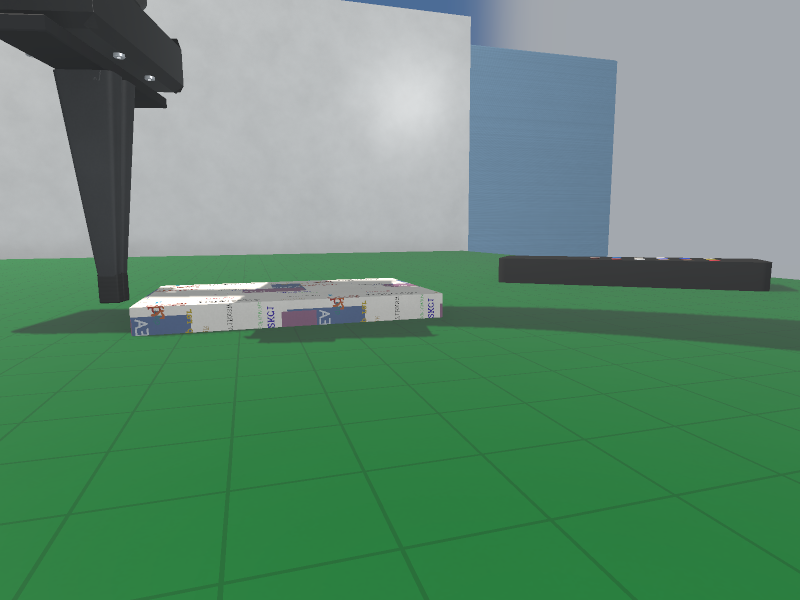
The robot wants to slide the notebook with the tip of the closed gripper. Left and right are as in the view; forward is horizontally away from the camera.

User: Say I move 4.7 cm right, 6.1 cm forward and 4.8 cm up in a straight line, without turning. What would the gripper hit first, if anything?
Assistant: Nothing
